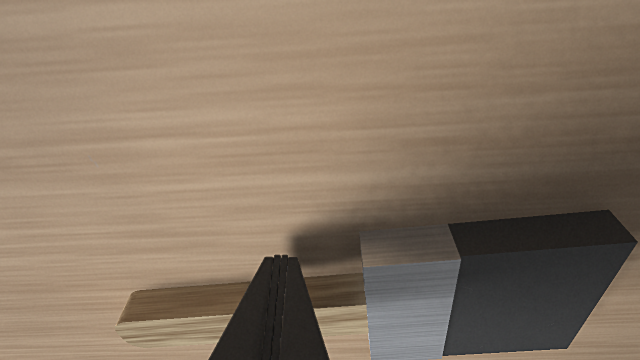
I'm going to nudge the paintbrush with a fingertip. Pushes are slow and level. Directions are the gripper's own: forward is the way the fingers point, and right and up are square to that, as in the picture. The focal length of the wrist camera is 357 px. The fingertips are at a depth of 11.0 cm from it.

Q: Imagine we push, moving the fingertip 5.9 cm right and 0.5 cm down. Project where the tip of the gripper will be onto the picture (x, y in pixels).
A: (467, 281)

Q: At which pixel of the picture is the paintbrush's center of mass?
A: (395, 301)

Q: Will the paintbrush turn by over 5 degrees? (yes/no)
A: yes
